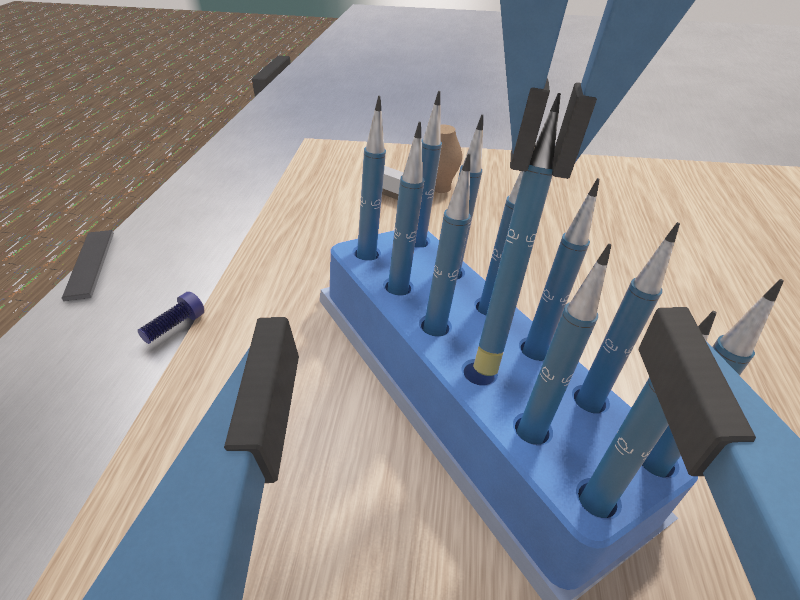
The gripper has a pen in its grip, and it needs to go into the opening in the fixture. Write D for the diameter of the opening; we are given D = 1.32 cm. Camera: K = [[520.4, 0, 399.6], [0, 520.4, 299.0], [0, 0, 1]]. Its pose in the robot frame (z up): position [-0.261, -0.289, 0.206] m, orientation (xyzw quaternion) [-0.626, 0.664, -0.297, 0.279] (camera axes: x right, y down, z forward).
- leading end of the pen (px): (485, 370)
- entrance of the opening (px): (479, 371)
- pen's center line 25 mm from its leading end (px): (499, 316)
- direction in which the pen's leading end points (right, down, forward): [-0.17, 0.92, 0.36]
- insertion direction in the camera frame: [-0.11, 0.78, 0.61]
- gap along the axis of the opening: 1.4 mm
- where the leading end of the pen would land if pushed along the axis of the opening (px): (484, 373)
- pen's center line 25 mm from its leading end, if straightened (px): (498, 325)
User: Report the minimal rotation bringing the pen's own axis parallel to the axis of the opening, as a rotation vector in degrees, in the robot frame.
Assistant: [-5, -16, -1]
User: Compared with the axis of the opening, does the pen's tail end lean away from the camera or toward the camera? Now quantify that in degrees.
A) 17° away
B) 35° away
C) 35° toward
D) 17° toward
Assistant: A
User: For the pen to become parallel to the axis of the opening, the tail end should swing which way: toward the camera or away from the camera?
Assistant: toward
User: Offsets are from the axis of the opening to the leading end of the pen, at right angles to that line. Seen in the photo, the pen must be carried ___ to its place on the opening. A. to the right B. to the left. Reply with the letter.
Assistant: B
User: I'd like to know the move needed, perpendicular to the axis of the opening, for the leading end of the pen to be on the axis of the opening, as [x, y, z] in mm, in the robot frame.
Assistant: [0.6, 2.0, 0.2]
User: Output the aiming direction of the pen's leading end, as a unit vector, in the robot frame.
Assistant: [-0.33, 0.19, -0.92]
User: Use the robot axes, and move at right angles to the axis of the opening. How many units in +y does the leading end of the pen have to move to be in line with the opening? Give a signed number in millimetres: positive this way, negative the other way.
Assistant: 2.0
